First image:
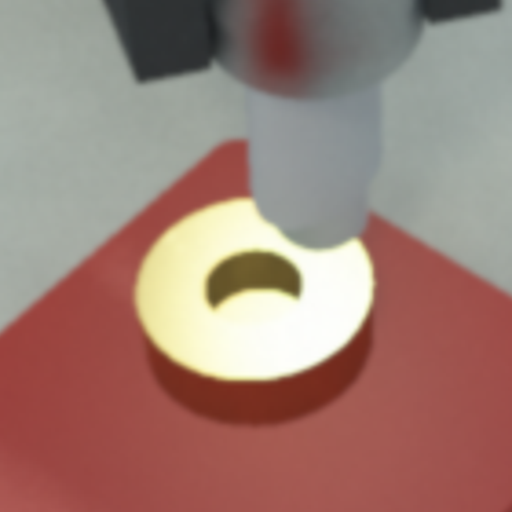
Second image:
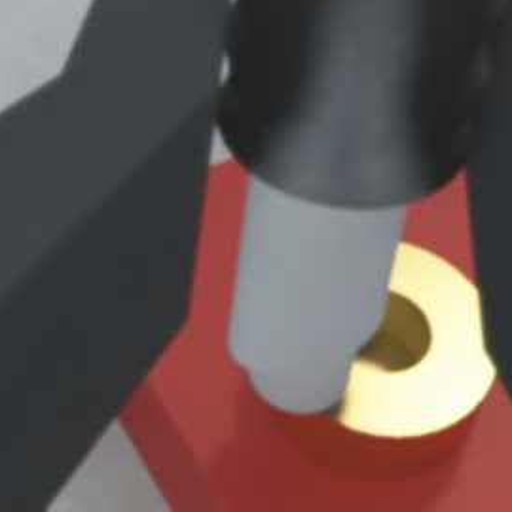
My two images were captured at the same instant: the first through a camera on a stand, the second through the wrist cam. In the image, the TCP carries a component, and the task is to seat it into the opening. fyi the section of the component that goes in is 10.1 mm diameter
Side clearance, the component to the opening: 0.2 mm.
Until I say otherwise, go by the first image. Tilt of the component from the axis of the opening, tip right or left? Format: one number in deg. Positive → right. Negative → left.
-1

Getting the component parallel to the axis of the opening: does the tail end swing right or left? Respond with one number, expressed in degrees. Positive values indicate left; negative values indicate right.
1

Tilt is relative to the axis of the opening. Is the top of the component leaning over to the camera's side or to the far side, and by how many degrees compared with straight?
To the camera's side, 4 degrees.

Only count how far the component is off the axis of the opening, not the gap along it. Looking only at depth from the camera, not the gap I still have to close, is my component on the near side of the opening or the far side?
It's on the far side.

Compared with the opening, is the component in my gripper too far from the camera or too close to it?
It's too far from the camera.
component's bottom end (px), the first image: (319, 216)
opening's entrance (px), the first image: (253, 286)
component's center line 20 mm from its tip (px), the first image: (314, 92)
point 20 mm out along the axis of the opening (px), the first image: (238, 153)
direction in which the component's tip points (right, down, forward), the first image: [-0.04, 0.60, 0.80]
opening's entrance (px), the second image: (383, 329)
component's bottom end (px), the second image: (299, 371)
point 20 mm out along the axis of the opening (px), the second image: (419, 196)
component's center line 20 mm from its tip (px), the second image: (326, 221)
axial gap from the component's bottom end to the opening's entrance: 0.9 mm
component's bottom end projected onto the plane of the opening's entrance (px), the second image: (298, 377)
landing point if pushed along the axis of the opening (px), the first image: (320, 222)
